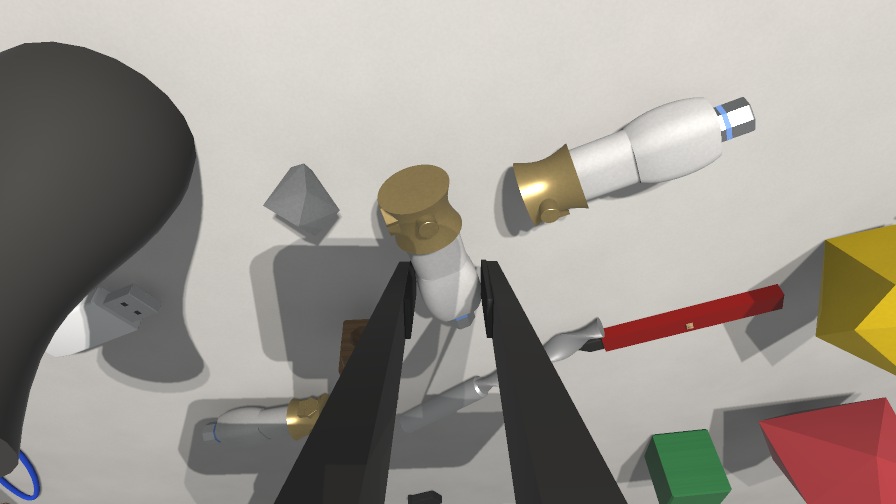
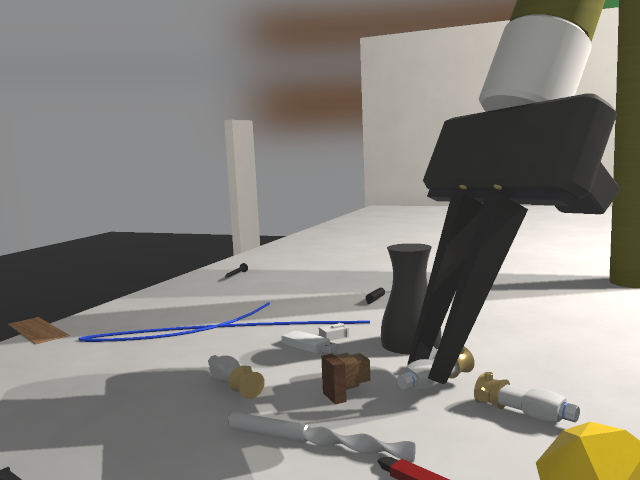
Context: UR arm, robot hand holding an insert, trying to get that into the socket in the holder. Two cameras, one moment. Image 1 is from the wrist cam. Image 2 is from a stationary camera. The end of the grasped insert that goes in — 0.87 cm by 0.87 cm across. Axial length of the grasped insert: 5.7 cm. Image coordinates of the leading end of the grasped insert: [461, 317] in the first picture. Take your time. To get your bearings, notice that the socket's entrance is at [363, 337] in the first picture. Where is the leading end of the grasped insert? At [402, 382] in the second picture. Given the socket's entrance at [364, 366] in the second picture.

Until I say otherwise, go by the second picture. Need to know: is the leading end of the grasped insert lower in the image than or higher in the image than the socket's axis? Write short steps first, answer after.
Tip at [402, 382], socket at [364, 366]
Gap along the axis ≈ 8.1 mm
Pushed straight in, it lands at [390, 385]
Its miss has a component of 23.5 px down in the image
Scale that way ≈ 1.63 px/mm
Offset = 23.5 / 1.63 = 14.4 mm
So: Lower
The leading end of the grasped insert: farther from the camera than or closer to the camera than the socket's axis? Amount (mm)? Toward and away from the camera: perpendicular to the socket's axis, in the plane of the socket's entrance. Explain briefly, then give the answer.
The second picture: tip at [402, 382], socket at [364, 366]
The first picture: tip at [461, 317], socket at [363, 337]
Let g be the gap along the axis, d the offset away from the second picture's camera, and s the offset downward in the second picture
s ≈ 14.5 mm
In the second picture it looks 20.1 mm out along the axis: 0.9 g - 0.43 d + 0.01 s = 20.1
In the first picture it looks -1.6 mm out along the axis: 0.56 g + 0.52 d + 0.64 s = -1.6
Solving: g = 8.0 mm, d = -29.6 mm
So: Closer, 29.6 mm
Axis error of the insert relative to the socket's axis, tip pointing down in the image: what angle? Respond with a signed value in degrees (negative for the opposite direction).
5
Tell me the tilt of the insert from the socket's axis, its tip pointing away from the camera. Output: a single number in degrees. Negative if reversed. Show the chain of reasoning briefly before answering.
Tip at [402, 382]
50 mm back along its center line: [455, 361]
If it were straight, that would be at [468, 366]
The difference has a component of 9.0 px farther from the camera
At about 0.88 px/mm, that's 9.0 / 0.88 = 10.2 mm
Its rear end leans asin(10.2 / 50) = 12° that way, so its tip points closer to the camera
So: -12
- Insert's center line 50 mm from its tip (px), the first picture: [421, 209]
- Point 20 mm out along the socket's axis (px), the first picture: [355, 301]
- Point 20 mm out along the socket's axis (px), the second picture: [391, 361]
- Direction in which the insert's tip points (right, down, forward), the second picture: [-0.80, 0.13, -0.59]
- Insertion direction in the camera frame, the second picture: [-0.91, 0.11, -0.39]
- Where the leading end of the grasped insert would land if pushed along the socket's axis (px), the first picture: [461, 331]
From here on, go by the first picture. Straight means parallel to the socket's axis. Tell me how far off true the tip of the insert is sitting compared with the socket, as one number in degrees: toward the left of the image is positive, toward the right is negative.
-13°
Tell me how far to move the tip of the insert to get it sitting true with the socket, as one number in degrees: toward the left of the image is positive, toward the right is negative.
13°
